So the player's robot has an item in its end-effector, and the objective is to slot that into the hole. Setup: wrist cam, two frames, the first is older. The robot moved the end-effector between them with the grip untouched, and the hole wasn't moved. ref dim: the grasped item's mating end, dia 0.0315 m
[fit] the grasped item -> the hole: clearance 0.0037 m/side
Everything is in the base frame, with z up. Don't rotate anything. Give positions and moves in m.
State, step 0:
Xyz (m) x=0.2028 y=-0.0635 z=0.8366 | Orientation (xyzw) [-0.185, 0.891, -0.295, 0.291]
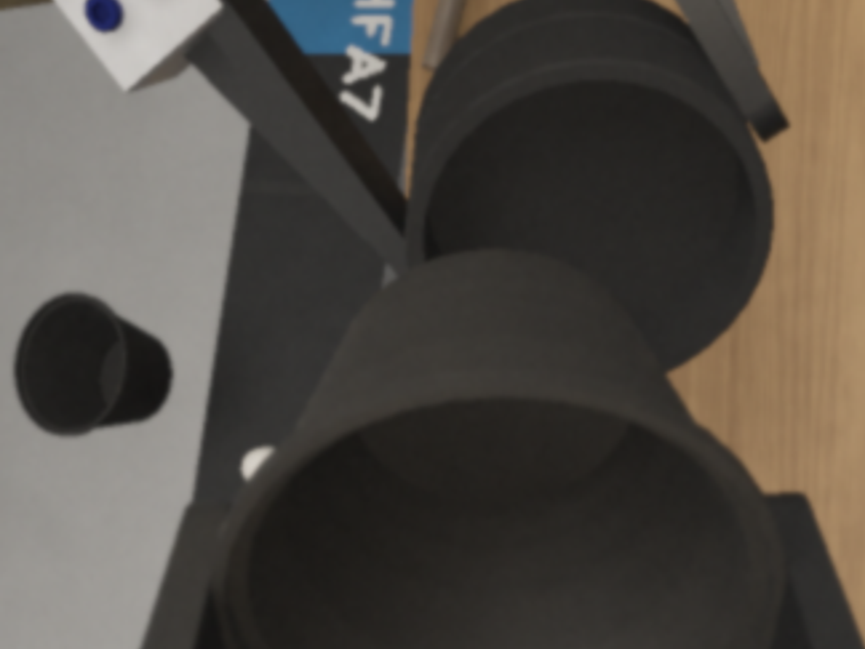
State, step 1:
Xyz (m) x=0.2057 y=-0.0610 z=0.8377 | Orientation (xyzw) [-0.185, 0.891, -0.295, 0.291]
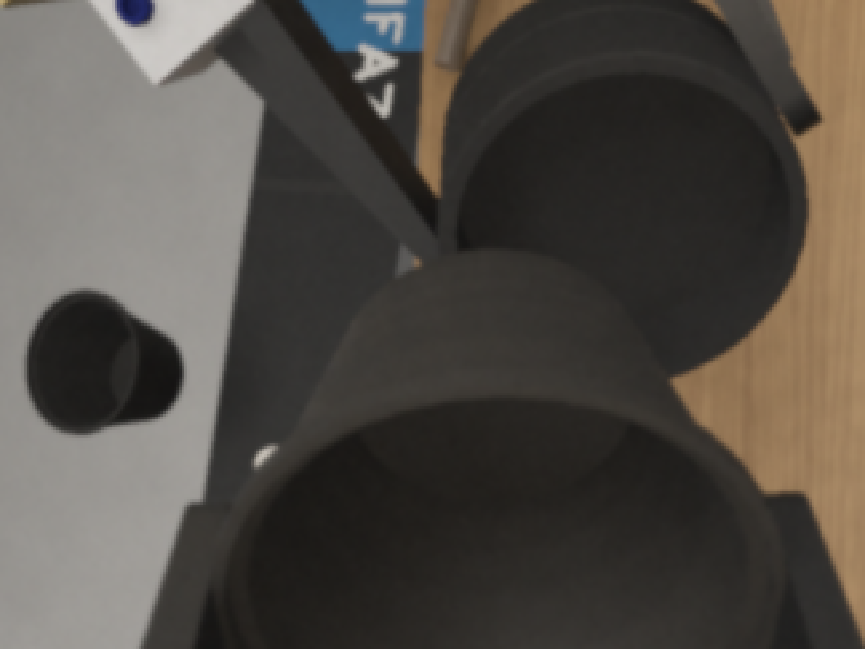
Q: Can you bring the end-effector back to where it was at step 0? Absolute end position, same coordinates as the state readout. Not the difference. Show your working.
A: Now at x=0.2057 y=-0.0610 z=0.8377
Move by x=-0.0029 y=-0.0025 z=-0.0011
x: 0.2057 - 0.0029 = 0.2028
y: -0.0610 - 0.0025 = -0.0635
z: 0.8377 - 0.0011 = 0.8366
Answer: x=0.2028 y=-0.0635 z=0.8366
